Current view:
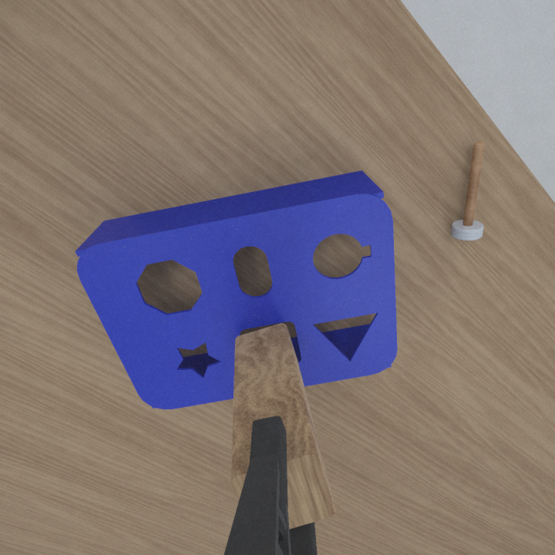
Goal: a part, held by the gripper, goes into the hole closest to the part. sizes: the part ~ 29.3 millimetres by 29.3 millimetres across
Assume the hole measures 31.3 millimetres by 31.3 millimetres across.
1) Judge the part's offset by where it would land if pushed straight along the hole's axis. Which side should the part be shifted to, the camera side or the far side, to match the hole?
The far side, 2 mm.
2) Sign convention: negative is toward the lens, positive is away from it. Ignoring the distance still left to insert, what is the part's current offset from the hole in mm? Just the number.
-2
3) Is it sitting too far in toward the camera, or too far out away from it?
Too far in toward the camera
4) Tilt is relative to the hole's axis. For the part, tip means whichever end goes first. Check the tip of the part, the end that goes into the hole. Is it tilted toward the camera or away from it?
Away from it
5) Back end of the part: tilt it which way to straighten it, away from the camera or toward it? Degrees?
Away from the camera, 9°
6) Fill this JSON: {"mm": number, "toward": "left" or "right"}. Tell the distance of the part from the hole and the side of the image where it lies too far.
{"mm": 2, "toward": "left"}
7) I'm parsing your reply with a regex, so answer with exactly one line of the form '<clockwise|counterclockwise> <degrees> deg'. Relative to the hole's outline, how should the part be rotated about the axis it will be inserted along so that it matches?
clockwise 5 deg
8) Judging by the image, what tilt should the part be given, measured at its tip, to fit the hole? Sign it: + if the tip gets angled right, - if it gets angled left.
2°
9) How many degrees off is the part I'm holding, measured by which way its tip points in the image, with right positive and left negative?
-2°
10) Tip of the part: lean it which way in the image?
Right
